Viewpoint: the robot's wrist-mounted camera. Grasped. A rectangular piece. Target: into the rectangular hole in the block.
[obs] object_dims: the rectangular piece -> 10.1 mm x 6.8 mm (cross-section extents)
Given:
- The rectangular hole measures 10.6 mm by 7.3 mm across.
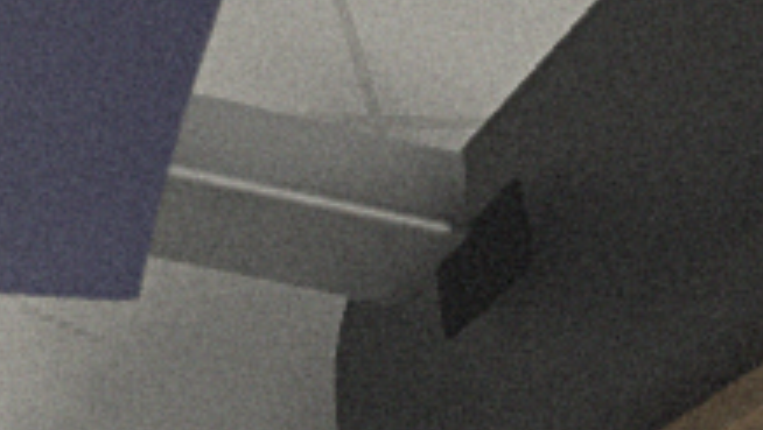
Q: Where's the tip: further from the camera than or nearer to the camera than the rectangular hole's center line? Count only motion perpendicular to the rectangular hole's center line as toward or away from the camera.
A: further
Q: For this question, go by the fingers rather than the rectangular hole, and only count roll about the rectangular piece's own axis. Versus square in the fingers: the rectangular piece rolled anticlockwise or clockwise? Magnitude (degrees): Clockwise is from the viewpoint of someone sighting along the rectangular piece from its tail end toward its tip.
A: clockwise, 11 degrees
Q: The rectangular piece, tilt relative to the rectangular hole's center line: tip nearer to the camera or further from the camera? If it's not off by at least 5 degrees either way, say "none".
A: none
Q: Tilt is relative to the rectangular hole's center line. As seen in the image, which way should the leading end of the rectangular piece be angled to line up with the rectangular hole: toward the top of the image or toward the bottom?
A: top
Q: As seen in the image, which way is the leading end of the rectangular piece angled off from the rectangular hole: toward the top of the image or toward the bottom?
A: bottom
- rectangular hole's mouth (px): (481, 261)
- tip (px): (426, 231)
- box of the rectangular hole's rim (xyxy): [434, 169, 535, 346]
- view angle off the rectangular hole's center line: 61 degrees
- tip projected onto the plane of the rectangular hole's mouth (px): (474, 239)
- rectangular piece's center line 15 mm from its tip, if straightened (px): (215, 195)
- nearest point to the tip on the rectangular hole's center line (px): (432, 252)
